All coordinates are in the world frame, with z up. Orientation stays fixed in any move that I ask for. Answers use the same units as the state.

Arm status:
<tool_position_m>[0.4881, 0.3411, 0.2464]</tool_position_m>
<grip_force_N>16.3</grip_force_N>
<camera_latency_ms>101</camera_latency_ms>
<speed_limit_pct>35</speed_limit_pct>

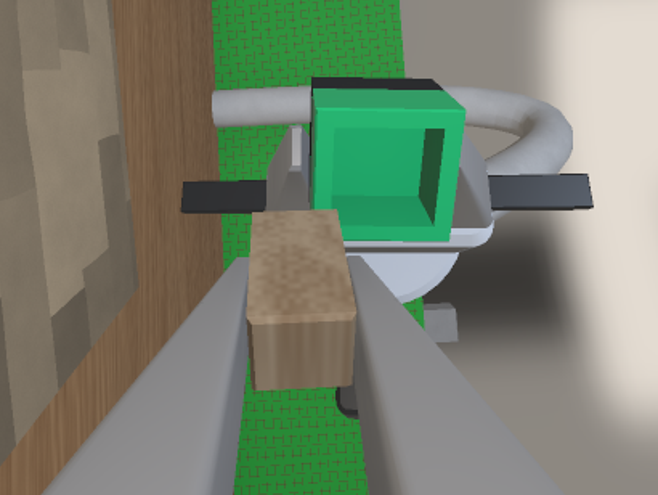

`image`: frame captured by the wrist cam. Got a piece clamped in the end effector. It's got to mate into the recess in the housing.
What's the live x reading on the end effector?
0.4881
